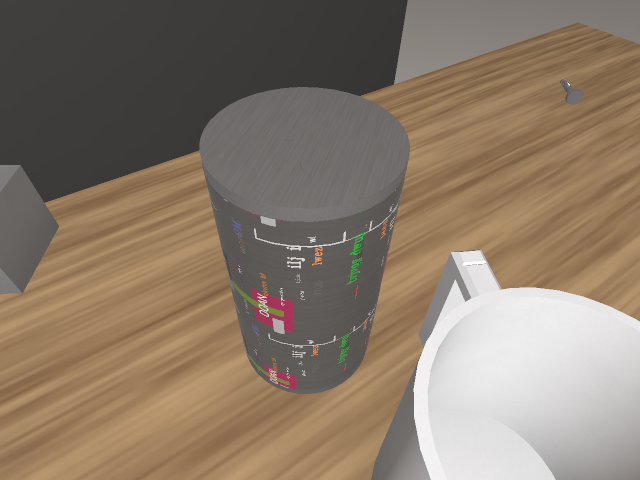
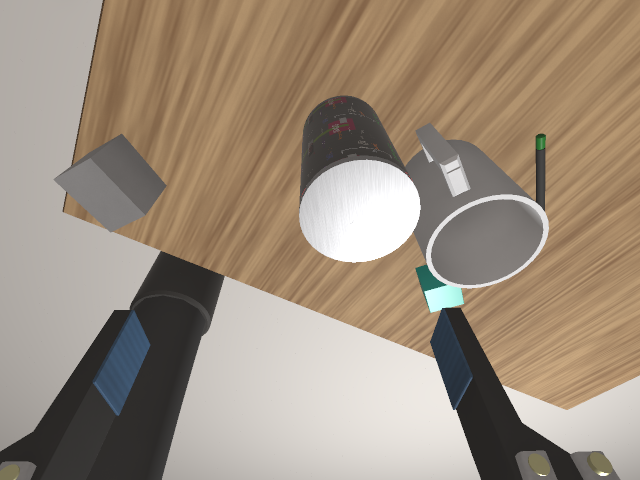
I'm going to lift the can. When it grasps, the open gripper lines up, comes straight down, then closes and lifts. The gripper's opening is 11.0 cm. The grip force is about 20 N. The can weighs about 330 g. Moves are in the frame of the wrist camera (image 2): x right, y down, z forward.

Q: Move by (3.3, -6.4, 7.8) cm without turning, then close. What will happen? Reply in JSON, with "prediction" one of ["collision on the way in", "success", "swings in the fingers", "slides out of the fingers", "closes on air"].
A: {"prediction": "success"}

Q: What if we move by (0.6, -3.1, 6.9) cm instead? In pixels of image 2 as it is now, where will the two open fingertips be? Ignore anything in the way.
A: (216, 242) and (404, 242)

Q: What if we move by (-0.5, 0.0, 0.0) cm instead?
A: (130, 328) and (423, 325)

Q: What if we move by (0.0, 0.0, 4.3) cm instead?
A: (188, 305) and (406, 303)

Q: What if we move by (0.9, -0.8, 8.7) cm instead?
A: (230, 279) and (403, 278)
